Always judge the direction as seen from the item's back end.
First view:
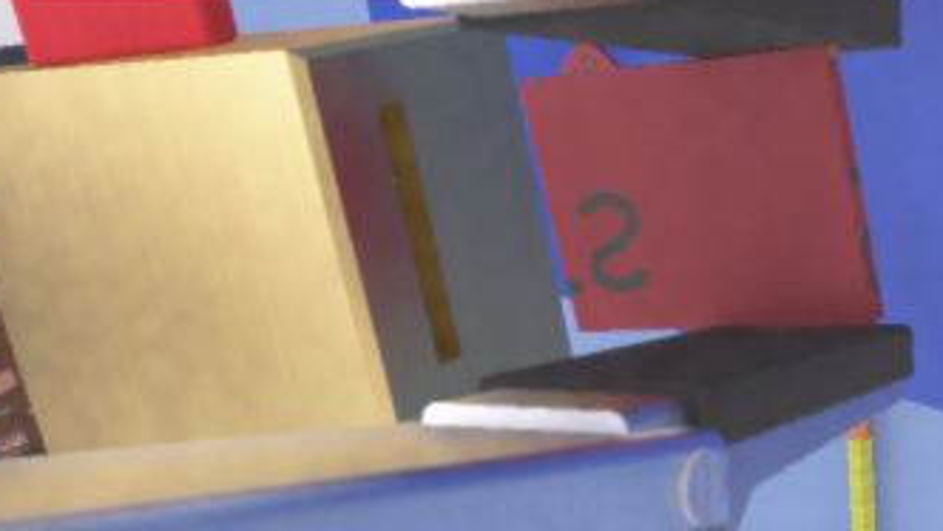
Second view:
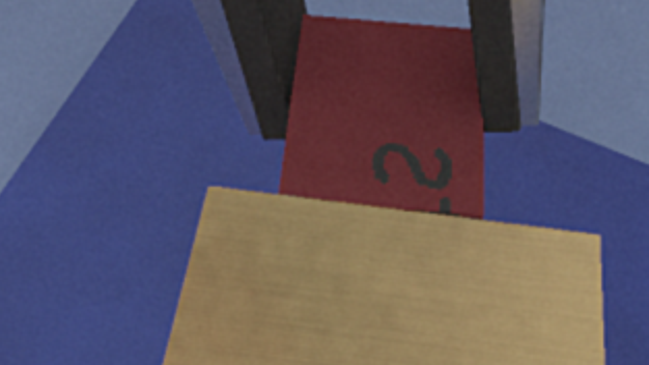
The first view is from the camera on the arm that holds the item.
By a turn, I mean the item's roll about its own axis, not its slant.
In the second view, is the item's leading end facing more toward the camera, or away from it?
Toward

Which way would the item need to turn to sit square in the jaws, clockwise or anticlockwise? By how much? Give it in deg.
13° clockwise
